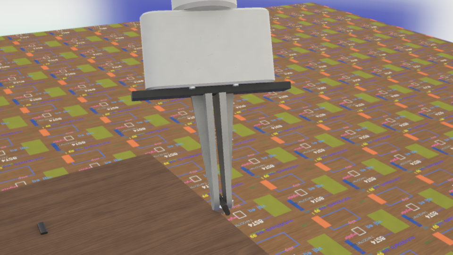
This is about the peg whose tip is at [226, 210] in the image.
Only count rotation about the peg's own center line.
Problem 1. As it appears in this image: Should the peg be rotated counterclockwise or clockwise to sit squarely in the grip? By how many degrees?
clockwise, 18°

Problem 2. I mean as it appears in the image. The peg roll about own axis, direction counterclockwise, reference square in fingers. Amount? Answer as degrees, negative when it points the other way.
+18

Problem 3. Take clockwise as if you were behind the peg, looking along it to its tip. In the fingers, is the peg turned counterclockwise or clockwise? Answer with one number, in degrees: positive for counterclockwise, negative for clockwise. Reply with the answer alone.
-18

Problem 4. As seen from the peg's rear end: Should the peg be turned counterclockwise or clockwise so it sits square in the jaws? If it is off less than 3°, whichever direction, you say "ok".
counterclockwise
